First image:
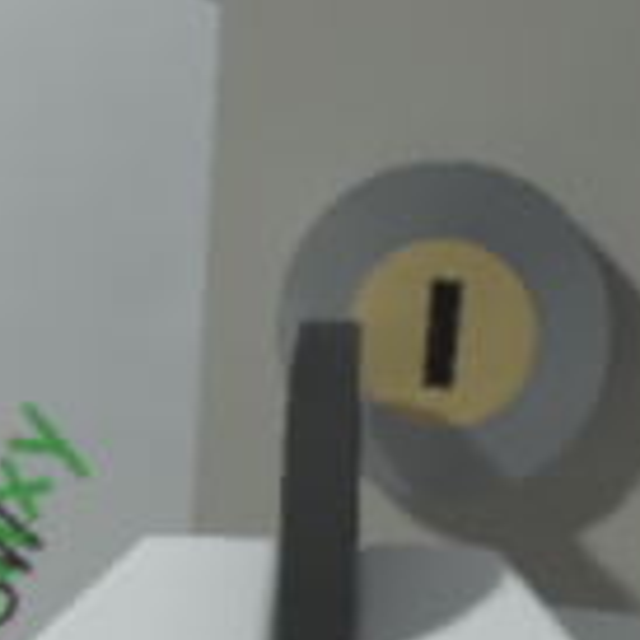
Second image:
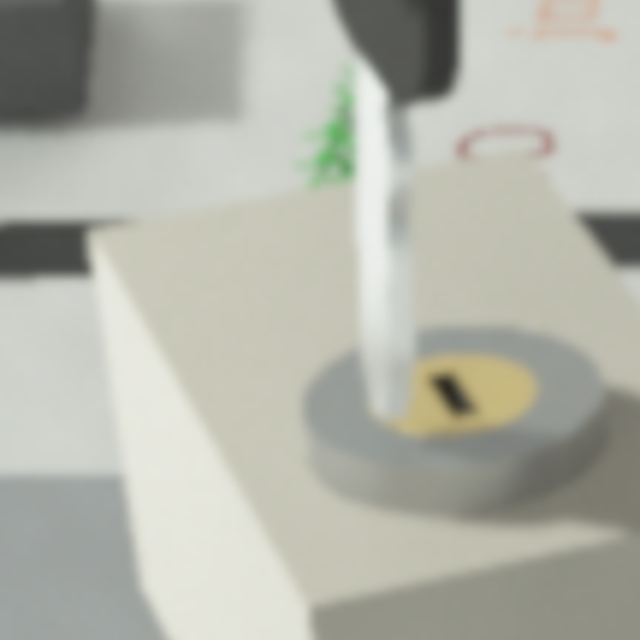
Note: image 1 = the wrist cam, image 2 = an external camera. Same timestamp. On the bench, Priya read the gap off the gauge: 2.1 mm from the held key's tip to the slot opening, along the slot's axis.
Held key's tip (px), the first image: (349, 387)
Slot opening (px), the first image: (442, 334)
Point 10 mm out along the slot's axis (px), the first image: (434, 351)
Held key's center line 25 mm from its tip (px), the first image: (337, 482)
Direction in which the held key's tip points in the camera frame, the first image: [-0.01, -0.39, 0.92]
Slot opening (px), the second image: (453, 395)
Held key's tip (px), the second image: (389, 411)
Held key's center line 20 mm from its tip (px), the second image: (387, 198)
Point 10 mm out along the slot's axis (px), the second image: (440, 288)
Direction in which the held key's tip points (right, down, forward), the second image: [-0.13, 0.81, 0.57]
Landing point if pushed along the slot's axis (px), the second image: (392, 433)
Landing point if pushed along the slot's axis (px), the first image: (352, 383)
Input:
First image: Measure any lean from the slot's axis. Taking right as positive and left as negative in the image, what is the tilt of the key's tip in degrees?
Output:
-4°
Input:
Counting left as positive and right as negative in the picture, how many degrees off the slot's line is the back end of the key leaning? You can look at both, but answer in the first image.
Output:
-4°
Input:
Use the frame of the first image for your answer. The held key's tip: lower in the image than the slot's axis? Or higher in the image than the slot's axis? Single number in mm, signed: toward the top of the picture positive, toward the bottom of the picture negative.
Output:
-3.7
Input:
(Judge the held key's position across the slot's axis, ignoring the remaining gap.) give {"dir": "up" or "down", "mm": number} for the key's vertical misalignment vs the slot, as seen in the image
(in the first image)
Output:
{"dir": "down", "mm": 3.7}
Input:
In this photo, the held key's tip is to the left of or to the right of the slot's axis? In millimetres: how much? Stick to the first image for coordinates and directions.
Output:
6.7 mm left
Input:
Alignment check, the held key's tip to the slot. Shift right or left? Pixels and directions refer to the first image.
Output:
Right
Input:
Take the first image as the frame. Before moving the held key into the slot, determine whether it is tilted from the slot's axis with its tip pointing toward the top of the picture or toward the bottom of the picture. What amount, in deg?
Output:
5° up
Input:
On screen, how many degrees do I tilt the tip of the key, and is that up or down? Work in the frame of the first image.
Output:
5°, down
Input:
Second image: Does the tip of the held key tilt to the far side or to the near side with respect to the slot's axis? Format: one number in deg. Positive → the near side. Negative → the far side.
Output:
-4
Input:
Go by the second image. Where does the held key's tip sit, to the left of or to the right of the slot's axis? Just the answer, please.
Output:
Left
